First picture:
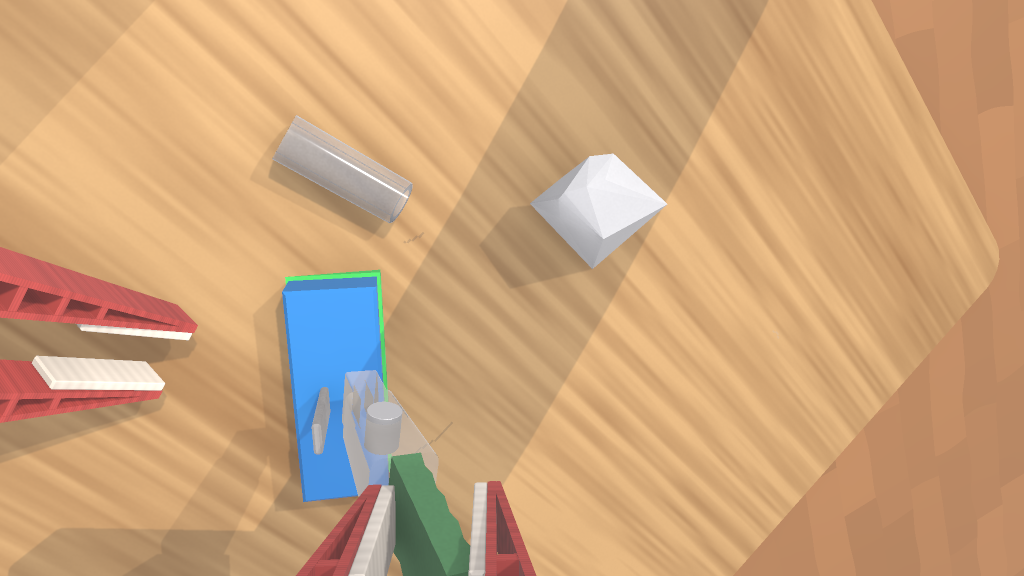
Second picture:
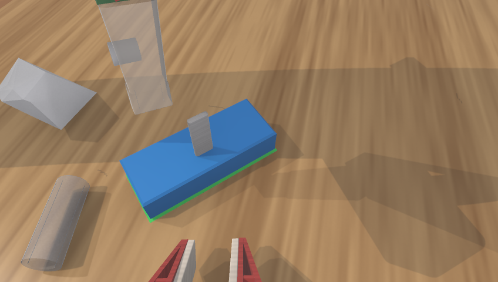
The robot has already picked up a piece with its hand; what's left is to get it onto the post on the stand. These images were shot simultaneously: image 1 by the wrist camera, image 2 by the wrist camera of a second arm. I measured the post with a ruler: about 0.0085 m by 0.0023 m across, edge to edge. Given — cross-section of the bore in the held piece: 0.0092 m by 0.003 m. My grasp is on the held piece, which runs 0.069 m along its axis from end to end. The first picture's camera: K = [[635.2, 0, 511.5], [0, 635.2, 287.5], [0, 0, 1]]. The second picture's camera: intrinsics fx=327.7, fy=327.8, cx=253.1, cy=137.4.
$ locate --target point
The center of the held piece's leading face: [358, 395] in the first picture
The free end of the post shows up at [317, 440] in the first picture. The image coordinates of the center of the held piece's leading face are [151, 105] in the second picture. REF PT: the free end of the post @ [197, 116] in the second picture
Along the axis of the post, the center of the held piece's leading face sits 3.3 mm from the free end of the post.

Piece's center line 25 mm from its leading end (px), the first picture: [384, 452]
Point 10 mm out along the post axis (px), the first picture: [313, 460]
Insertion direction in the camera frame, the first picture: [-0.19, -0.24, 0.95]
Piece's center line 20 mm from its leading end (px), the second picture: [139, 55]
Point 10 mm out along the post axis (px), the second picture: [193, 98]
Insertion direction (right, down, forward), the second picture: [-0.02, 0.56, 0.83]
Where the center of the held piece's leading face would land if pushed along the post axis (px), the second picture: [154, 110]
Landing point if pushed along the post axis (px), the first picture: [359, 390]

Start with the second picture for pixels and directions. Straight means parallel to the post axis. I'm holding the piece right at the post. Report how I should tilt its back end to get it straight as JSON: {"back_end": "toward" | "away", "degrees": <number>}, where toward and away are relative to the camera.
{"back_end": "toward", "degrees": 15.5}

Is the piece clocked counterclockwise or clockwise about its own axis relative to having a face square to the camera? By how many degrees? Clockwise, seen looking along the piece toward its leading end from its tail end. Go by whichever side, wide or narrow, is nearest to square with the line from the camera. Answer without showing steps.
6.1° counterclockwise

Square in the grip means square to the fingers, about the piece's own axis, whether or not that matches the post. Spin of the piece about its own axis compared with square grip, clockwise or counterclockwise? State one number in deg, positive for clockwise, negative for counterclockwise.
10.0

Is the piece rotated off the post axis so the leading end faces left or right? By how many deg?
3.8° left

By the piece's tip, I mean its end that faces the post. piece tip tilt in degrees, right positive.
-3.8

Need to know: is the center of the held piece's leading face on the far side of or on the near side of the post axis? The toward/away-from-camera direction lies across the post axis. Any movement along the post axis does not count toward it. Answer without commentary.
Far side

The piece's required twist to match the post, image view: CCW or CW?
CCW

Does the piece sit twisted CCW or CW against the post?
It sits twisted 7.2° CW.

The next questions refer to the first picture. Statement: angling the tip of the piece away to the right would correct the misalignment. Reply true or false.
true

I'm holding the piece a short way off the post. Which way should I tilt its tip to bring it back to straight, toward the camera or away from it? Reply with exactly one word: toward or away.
away

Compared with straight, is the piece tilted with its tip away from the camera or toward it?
It's tilted with its tip toward the camera.
